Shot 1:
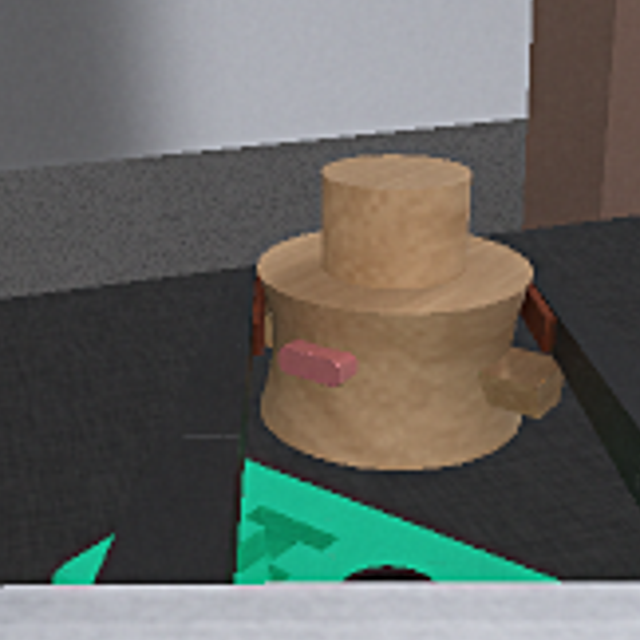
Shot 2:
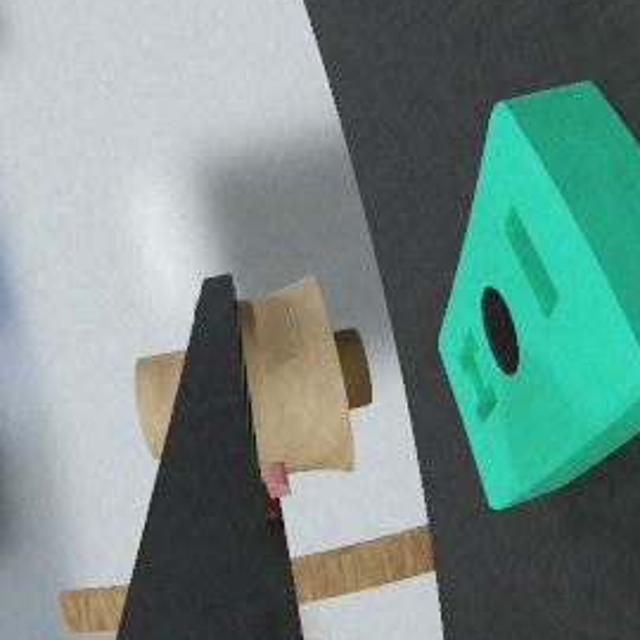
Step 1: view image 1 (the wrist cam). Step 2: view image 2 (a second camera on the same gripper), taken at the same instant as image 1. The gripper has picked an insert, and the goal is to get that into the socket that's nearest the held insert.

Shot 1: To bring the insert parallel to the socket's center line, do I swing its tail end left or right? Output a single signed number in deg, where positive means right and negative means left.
-2
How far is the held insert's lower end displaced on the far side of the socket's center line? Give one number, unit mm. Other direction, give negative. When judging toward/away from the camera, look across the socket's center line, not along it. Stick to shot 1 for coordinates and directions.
2.0
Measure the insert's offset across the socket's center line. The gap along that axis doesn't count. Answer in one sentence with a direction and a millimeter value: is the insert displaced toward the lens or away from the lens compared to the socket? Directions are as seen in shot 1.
It is displaced 2.0 mm away from the lens.
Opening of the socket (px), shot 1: (389, 599)
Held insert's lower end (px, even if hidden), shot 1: (387, 440)
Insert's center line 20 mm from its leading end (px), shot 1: (391, 325)
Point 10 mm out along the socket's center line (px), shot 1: (389, 549)
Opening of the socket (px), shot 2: (499, 331)
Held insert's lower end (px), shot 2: (363, 365)
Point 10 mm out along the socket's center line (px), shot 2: (455, 345)
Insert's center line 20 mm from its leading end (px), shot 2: (266, 387)
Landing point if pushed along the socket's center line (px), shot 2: (495, 326)
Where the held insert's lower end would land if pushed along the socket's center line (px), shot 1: (388, 592)
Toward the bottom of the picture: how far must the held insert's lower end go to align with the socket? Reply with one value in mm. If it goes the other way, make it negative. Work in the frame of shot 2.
1.1
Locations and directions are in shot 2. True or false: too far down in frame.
False
